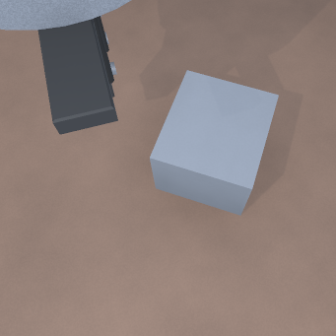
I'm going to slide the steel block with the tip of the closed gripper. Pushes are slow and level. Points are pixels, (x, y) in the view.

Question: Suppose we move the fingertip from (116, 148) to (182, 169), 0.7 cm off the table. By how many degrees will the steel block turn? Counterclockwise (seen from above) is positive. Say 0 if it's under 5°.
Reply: 35
